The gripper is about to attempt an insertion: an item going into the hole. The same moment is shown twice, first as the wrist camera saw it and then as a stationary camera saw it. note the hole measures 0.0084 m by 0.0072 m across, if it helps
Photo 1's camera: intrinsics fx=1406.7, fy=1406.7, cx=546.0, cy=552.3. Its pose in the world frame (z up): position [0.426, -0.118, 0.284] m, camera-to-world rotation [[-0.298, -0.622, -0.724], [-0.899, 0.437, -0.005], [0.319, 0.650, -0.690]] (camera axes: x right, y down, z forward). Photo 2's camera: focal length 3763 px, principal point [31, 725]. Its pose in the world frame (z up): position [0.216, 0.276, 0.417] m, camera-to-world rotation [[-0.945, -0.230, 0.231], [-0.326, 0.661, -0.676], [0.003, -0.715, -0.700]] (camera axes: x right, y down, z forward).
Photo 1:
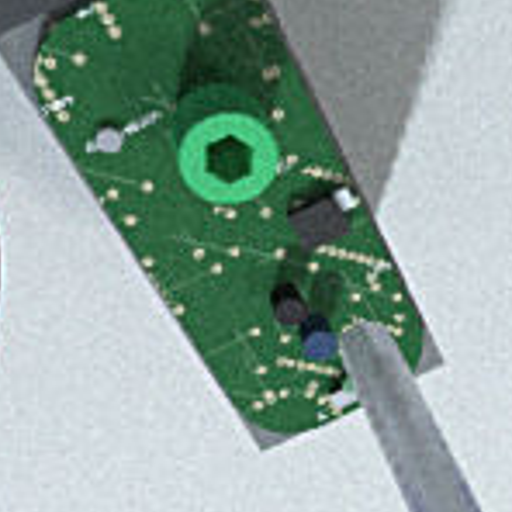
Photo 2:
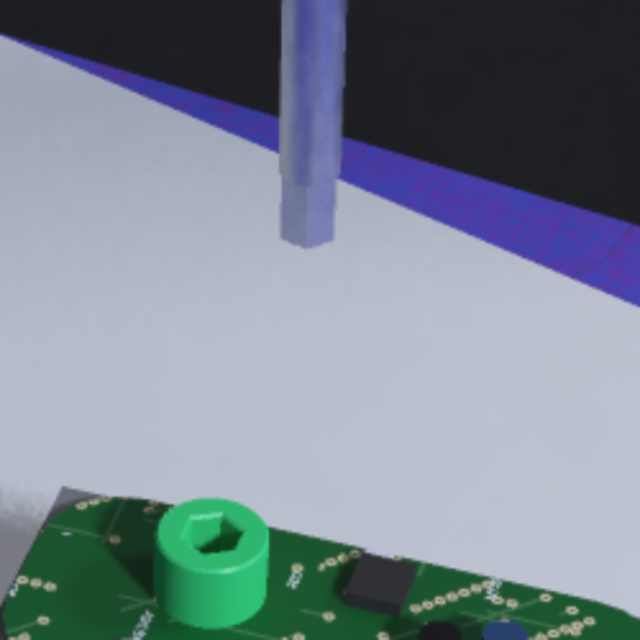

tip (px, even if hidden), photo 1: [363, 342]
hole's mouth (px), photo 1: [229, 158]
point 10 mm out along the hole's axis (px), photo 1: [240, 188]
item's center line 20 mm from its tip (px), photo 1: [400, 419]
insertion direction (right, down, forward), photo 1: [-0.32, -0.65, 0.69]
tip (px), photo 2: [307, 234]
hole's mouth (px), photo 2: [212, 533]
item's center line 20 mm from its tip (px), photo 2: [311, 102]
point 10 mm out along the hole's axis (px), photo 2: [215, 478]
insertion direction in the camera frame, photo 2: [0.00, 0.71, 0.70]
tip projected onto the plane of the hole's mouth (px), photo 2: [288, 512]
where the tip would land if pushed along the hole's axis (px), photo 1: [296, 182]
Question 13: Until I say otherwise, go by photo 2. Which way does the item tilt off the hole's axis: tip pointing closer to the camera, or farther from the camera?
closer
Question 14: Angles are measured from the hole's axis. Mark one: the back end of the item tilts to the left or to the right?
left
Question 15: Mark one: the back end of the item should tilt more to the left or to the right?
right
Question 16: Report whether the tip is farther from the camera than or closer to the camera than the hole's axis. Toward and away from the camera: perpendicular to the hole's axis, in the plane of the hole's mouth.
farther
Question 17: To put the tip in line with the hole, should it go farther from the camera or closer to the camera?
closer
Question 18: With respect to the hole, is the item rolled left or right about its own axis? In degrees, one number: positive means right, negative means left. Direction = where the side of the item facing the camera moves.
12
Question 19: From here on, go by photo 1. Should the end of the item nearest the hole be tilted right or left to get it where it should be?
right
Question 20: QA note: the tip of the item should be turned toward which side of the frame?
Right
